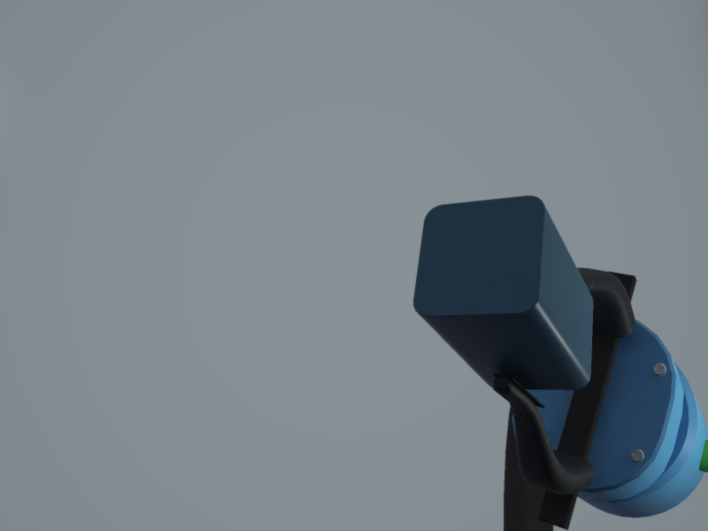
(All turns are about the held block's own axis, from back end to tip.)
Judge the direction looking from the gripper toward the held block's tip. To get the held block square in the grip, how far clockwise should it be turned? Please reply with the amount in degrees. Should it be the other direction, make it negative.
-14
